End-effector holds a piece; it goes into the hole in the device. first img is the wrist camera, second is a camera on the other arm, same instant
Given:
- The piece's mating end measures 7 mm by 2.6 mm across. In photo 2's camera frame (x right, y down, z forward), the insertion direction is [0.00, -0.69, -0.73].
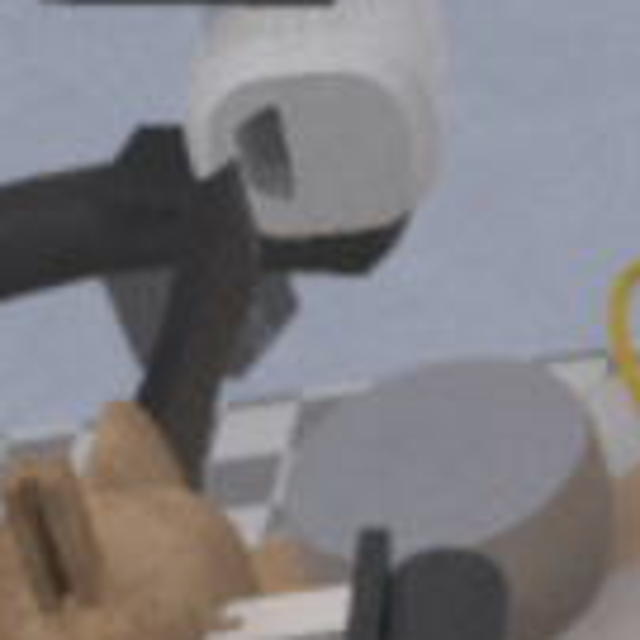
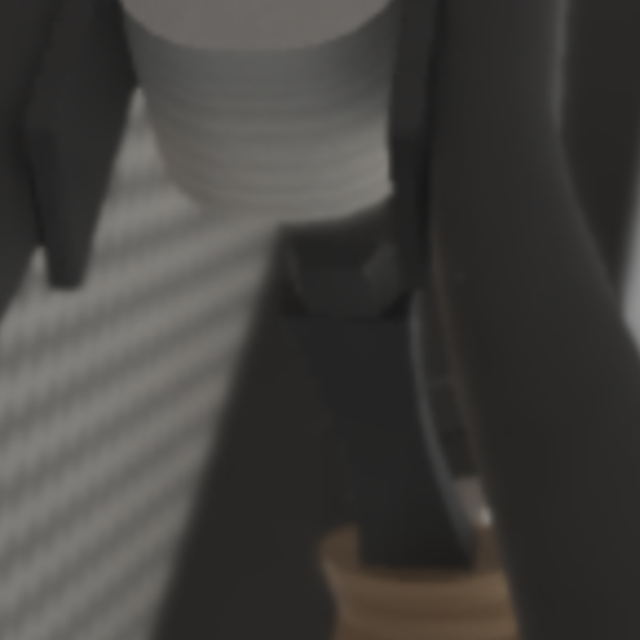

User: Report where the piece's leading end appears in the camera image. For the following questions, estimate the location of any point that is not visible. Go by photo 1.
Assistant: [232, 199]
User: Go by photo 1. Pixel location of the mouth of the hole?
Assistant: [264, 155]
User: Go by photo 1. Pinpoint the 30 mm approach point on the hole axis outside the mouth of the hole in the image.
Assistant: [224, 403]
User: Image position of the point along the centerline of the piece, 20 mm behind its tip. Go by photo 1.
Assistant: [193, 350]
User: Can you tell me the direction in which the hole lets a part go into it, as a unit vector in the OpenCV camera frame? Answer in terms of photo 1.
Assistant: [-0.02, -0.59, 0.81]
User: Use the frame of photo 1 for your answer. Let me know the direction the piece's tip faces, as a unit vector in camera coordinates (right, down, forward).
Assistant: [0.00, -0.53, 0.85]
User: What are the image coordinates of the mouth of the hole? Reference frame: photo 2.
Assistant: [295, 157]
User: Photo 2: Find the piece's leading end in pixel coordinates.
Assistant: [334, 254]
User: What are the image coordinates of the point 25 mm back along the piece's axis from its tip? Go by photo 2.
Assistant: [394, 463]
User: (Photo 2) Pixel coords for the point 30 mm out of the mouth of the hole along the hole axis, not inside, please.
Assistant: [343, 417]
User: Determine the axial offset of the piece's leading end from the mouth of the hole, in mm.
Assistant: 8.3
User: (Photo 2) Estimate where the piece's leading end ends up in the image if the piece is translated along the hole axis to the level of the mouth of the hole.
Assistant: [320, 175]
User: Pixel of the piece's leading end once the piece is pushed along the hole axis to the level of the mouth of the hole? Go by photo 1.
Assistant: [243, 137]
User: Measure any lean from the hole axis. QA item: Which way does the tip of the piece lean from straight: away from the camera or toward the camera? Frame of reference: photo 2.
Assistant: The tip leans 1.9° away from the camera.
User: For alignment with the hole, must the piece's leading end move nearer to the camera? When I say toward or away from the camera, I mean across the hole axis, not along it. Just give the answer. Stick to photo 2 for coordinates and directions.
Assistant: No
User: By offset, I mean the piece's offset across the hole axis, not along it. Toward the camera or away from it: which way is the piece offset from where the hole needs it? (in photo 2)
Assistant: Toward
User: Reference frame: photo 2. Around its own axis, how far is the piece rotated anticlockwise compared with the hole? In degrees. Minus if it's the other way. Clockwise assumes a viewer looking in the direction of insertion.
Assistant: +4.3
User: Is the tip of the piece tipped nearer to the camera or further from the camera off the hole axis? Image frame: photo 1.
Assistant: Further
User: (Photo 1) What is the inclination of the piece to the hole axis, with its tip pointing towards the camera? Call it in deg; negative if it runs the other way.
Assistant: -3.3
